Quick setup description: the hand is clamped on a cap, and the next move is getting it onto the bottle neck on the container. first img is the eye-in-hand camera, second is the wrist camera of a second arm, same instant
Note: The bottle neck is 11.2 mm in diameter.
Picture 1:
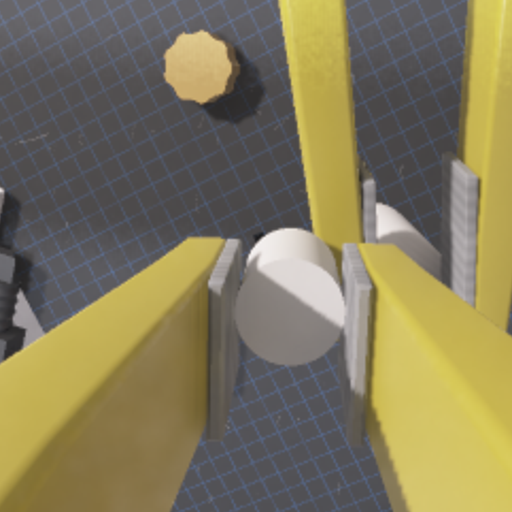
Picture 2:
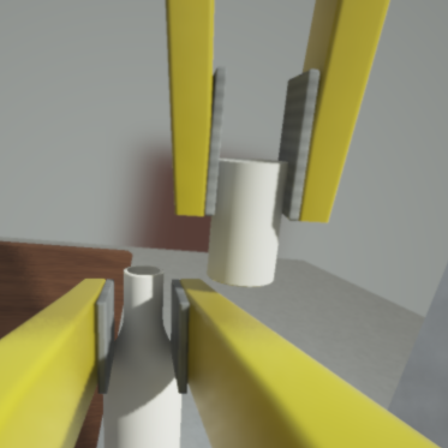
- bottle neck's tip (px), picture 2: (143, 270)
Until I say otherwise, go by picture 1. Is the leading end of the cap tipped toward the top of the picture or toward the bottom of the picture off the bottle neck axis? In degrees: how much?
0°
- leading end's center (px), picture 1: (291, 272)
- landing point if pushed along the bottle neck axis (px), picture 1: (291, 270)
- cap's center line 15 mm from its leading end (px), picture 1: (290, 292)
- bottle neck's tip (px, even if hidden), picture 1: (422, 325)
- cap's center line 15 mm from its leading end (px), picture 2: (245, 217)
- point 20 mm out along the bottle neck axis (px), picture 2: (144, 197)
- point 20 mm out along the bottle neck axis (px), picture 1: (443, 358)
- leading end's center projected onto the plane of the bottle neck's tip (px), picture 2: (238, 284)
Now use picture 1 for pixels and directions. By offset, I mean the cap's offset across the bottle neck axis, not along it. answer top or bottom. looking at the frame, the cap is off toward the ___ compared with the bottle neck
top
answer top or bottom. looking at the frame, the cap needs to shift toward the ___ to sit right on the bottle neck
bottom
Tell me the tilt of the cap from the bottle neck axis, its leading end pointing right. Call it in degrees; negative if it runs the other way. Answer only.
2
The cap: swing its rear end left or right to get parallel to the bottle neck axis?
right
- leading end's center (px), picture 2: (239, 276)
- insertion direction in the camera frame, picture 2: [-0.01, 0.95, 0.32]
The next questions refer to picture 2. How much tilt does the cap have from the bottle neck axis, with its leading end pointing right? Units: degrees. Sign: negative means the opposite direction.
-2
